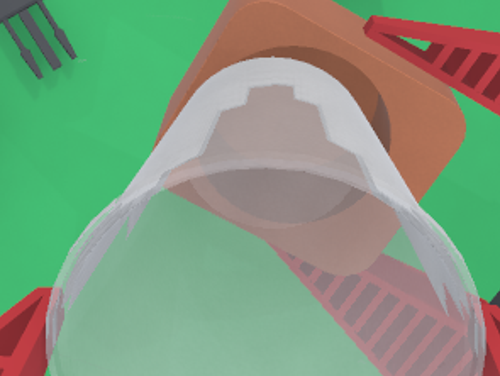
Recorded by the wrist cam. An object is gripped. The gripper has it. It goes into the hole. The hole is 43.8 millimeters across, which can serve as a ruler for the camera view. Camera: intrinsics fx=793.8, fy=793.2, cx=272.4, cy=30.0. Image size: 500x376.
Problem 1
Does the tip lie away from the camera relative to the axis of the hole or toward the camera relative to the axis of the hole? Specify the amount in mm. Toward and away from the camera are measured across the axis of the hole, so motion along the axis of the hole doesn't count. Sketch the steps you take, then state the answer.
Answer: Tip at [272, 146], hole at [292, 138]
Gap along the axis ≈ 4.8 mm
Pushed straight in, it lands at [272, 136]
Its miss has a component of 1.1 px toward the camera
Scale that way ≈ 4.05 px/mm
Offset = 1.1 / 4.05 = 0.3 mm
Answer: toward, 0.3 mm
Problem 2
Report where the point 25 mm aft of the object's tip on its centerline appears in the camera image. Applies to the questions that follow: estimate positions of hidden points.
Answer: [270, 207]
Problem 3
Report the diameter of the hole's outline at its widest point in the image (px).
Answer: 196 px
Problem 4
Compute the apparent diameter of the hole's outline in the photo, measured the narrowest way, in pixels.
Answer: 176 px
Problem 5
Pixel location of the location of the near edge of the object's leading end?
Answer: [272, 57]
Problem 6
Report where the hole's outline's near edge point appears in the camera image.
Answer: [294, 46]
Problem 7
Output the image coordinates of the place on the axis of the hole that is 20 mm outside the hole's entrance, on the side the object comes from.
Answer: [293, 183]
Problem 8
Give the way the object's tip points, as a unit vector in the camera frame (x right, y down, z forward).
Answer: [0.02, -0.32, 0.95]
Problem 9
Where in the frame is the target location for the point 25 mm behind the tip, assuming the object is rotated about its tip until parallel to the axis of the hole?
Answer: [270, 207]
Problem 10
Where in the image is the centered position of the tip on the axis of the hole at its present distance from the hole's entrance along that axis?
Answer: [292, 148]
